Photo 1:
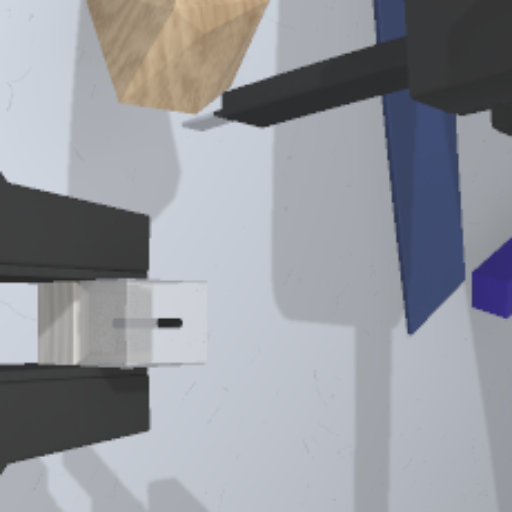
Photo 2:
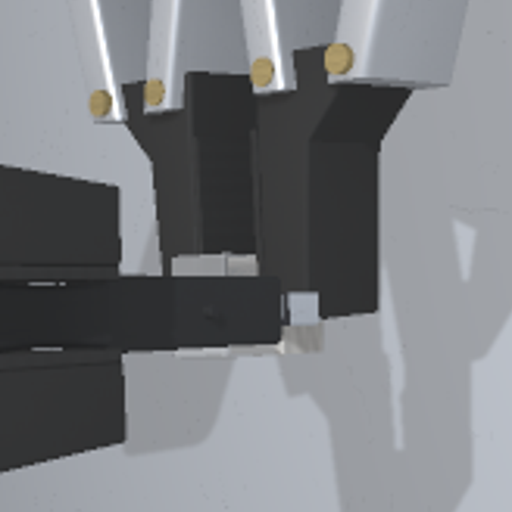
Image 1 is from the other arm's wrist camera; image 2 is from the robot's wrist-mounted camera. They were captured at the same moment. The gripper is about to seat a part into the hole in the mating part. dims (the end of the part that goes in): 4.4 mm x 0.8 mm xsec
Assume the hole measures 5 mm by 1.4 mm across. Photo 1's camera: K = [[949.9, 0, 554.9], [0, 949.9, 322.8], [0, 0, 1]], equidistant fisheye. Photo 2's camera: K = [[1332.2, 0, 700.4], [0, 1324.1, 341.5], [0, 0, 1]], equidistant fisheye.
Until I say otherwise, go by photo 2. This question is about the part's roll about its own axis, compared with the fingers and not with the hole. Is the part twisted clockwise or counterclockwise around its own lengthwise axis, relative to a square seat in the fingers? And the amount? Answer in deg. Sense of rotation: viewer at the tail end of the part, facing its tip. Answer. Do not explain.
0 degrees
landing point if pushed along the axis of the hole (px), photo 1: [179, 129]
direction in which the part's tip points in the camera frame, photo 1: [-0.90, 0.09, 0.41]

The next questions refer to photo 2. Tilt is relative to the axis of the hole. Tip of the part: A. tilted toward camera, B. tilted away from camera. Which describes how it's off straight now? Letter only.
B
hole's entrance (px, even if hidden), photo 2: [196, 306]
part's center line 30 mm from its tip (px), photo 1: [359, 76]
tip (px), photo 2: [316, 308]

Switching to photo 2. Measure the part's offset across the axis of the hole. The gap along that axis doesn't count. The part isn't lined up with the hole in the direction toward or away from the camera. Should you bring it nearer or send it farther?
Farther

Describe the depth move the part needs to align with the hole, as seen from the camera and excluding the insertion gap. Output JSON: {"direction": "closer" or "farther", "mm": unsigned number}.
{"direction": "farther", "mm": 27.8}

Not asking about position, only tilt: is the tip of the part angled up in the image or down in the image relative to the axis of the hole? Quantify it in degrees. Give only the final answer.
0 degrees
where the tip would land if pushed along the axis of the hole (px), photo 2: [330, 308]
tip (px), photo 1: [192, 126]
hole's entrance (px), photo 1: [169, 323]
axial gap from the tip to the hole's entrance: 2.8 mm
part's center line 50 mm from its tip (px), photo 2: [44, 316]
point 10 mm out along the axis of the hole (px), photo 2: [147, 308]
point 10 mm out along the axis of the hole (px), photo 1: [218, 323]

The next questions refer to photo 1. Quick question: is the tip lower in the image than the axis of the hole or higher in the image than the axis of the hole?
higher

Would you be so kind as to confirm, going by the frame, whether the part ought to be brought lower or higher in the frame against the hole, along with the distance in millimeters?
Lower, 27.4 mm
